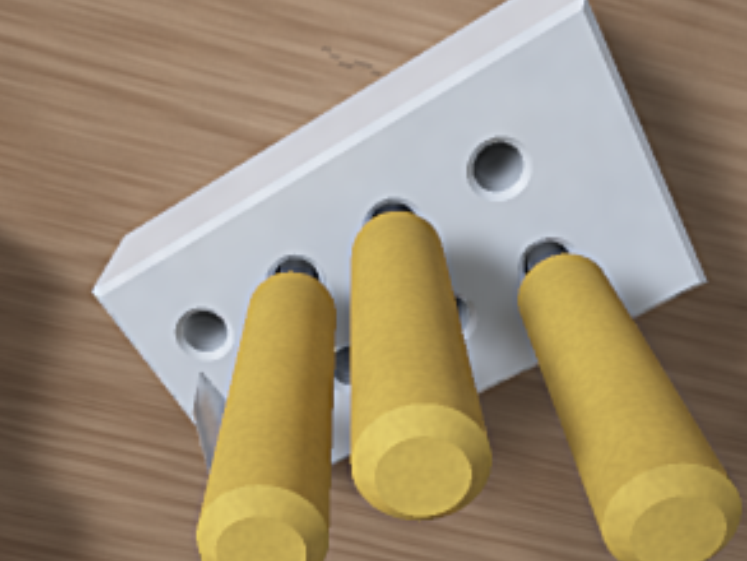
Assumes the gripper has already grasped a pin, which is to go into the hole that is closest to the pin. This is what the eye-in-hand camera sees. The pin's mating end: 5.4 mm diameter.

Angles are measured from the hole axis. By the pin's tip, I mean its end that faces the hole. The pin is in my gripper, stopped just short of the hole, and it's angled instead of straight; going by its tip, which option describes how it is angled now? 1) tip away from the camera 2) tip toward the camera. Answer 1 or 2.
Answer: 2
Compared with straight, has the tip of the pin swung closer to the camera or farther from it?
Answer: closer
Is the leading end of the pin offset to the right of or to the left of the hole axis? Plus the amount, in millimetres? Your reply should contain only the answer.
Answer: right, 1 mm
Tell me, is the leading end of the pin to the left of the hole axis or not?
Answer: no
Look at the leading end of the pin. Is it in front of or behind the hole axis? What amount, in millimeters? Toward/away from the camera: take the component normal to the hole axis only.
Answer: behind, 2 mm
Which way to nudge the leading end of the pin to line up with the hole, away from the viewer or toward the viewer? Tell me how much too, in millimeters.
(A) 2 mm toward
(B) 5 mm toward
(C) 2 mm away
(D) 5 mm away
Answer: A
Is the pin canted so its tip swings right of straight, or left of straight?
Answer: Left
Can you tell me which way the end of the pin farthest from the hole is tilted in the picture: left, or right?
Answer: Right
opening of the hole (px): (204, 334)
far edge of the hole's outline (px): (198, 353)
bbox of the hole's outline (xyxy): [181, 313, 227, 354]
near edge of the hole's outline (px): (210, 314)
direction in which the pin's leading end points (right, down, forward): [-0.27, -0.66, 0.70]
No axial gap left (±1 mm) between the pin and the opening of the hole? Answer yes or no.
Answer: no
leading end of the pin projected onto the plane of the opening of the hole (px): (209, 345)
